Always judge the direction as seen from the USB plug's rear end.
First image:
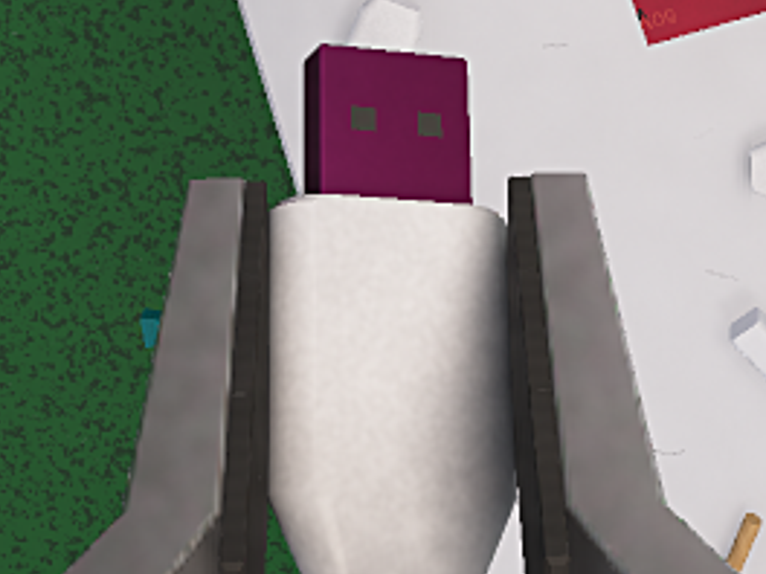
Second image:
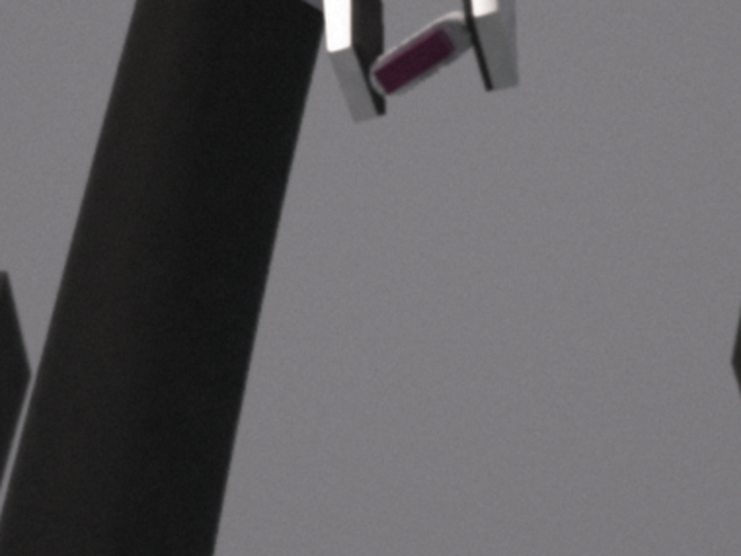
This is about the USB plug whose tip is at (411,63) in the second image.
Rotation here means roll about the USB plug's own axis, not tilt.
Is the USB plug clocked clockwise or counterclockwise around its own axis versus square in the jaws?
Clockwise
